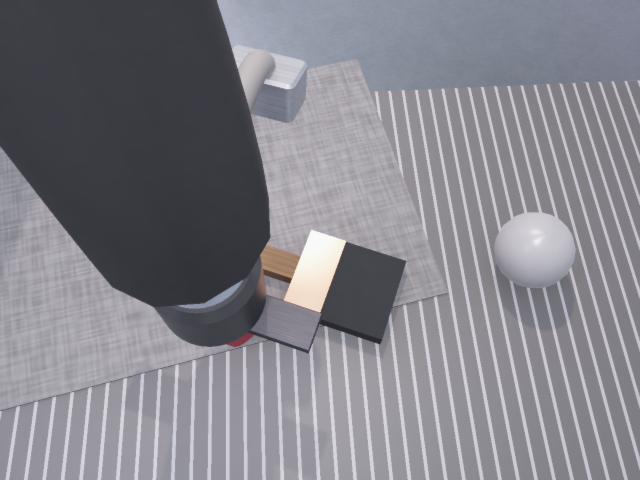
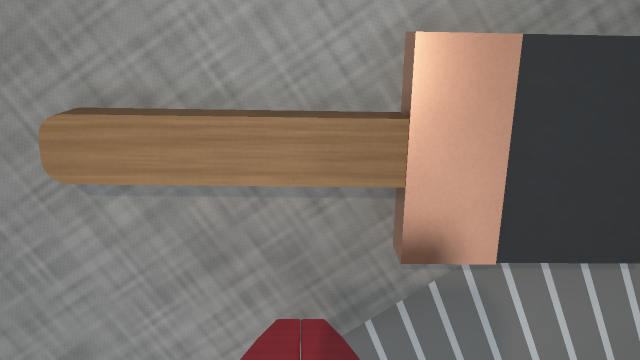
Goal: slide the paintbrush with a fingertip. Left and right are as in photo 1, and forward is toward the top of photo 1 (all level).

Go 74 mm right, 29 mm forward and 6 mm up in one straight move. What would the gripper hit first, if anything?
The paintbrush
